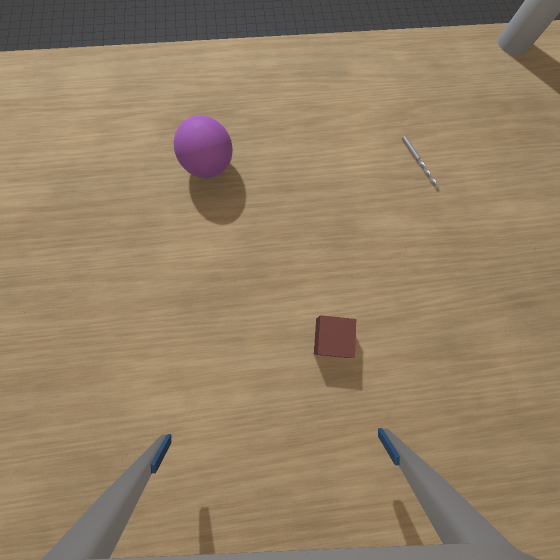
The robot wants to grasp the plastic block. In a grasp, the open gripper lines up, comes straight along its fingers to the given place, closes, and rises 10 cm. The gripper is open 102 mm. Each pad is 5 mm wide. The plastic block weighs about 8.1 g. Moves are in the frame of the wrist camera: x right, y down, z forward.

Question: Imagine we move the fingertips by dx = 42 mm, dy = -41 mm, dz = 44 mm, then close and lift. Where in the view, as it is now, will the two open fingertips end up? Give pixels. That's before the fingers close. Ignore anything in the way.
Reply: [262, 336] and [419, 333]

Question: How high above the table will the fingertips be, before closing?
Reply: 6 mm

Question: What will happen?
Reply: It's held firmly, and lifts cleanly.
